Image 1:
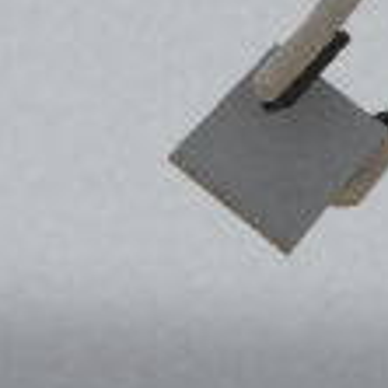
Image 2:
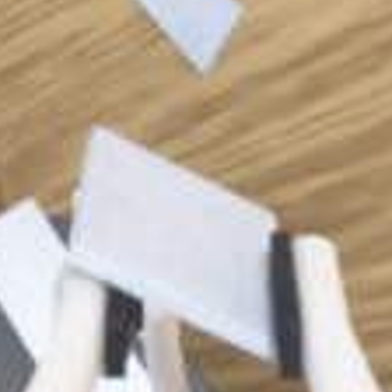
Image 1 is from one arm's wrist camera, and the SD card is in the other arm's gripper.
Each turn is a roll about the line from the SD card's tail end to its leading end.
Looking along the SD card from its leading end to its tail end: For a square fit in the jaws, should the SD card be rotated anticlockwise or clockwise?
clockwise
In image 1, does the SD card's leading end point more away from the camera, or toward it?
toward
